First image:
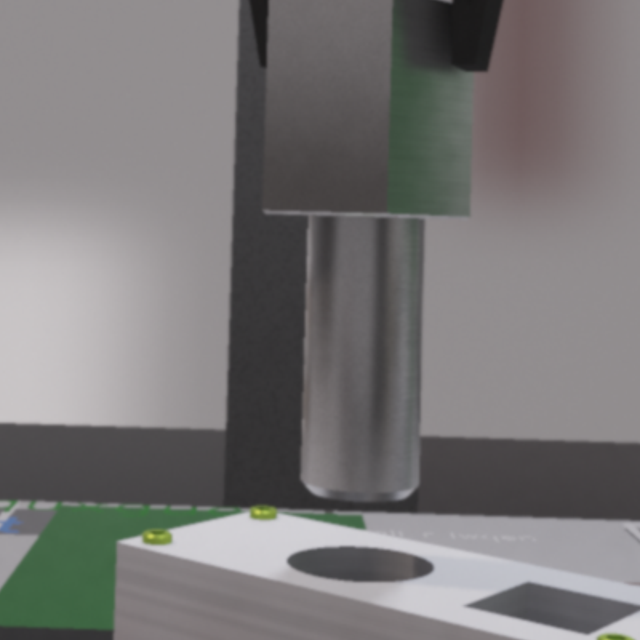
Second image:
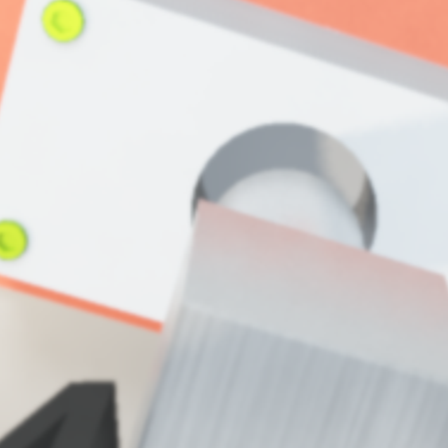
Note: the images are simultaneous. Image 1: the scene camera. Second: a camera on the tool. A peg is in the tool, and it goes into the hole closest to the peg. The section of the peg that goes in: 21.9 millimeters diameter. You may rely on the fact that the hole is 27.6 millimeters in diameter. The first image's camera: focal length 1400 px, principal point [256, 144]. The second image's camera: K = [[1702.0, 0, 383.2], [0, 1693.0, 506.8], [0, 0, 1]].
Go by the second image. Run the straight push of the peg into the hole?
Yes. It's lined up and straight, so guide it straight in.
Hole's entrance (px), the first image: [360, 563]
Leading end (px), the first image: [359, 492]
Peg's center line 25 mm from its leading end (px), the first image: [363, 357]
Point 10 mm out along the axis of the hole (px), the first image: [361, 509]
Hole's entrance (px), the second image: [284, 216]
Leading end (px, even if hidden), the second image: [283, 244]
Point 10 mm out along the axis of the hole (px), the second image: [284, 232]
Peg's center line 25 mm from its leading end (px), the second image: [284, 291]
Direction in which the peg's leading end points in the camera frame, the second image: [-0.06, -0.38, 0.92]
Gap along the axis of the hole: 13 mm
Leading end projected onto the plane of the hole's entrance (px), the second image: [283, 222]
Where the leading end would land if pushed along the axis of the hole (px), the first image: [357, 564]
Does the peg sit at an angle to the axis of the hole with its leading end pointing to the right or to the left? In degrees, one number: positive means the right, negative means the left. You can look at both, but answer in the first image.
0
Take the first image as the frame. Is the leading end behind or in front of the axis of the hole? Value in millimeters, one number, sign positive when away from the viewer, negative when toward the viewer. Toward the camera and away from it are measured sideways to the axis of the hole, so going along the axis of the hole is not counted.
-1
